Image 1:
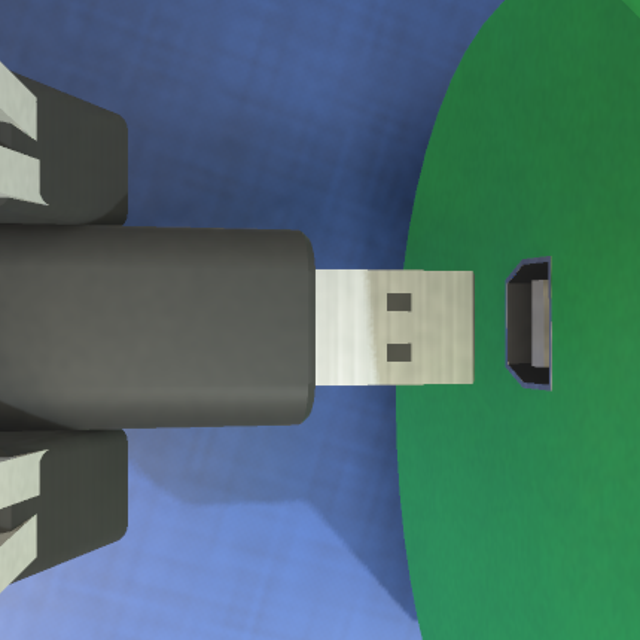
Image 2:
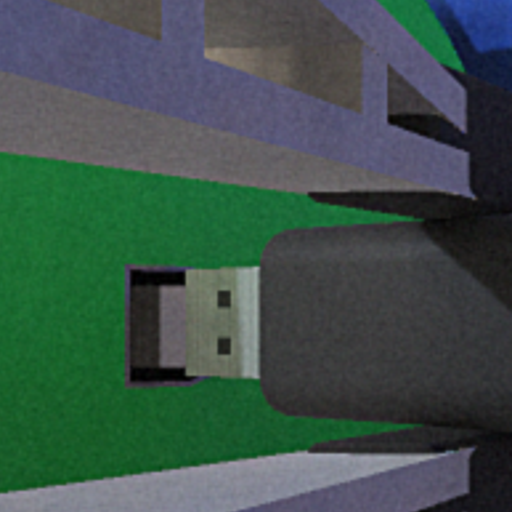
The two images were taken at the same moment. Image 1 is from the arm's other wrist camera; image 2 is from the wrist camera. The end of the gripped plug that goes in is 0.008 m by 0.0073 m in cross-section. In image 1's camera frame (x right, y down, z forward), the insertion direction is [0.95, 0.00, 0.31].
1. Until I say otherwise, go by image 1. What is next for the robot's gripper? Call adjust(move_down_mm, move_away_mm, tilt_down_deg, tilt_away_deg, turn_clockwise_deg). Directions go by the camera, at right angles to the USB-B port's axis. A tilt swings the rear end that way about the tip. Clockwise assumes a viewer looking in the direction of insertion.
adjust(-0.3, -1.2, 0, 1, 0)
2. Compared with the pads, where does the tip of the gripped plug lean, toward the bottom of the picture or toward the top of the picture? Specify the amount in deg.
0 deg
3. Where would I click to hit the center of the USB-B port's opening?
x=527, y=323
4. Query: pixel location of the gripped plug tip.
x=457, y=327
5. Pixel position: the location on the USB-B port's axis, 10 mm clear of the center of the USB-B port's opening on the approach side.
x=398, y=324
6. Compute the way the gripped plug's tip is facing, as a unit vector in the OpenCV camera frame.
[0.95, 0.00, 0.32]
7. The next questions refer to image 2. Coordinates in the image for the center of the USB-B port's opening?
x=179, y=326
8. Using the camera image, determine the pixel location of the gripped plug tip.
x=228, y=322
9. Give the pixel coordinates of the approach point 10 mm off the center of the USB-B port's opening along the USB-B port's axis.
x=250, y=325
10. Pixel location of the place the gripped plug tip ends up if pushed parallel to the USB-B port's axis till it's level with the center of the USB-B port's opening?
x=193, y=322
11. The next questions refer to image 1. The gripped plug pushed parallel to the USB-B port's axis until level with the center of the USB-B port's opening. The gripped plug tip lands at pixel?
x=521, y=327
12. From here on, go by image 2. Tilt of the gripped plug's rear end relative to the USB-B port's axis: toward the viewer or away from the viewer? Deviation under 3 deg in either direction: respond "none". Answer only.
none
